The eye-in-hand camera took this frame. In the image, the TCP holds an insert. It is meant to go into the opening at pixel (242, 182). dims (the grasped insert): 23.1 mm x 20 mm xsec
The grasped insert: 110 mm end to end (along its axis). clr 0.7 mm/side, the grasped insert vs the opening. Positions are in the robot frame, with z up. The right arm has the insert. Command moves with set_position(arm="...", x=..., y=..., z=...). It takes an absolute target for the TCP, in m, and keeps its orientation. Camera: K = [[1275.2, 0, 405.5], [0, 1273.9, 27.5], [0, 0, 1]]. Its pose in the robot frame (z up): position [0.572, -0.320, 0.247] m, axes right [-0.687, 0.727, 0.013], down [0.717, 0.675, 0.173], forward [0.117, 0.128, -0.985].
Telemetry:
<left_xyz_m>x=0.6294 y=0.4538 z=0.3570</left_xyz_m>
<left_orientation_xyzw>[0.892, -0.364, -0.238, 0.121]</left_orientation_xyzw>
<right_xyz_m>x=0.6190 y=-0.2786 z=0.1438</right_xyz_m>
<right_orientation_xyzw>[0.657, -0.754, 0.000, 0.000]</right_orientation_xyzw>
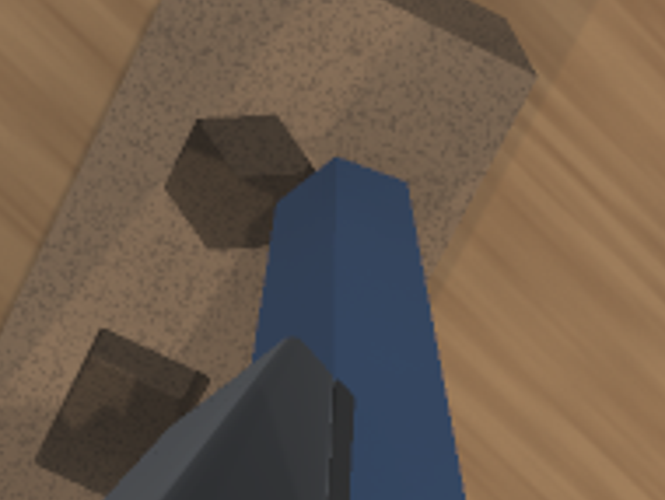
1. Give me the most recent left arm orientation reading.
[0.892, -0.364, -0.238, 0.121]

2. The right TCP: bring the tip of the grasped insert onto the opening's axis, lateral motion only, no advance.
set_position(arm="right", x=0.6266, y=-0.2943, z=0.1438)

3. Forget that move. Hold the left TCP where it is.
set_position(arm="left", x=0.6294, y=0.4538, z=0.3570)
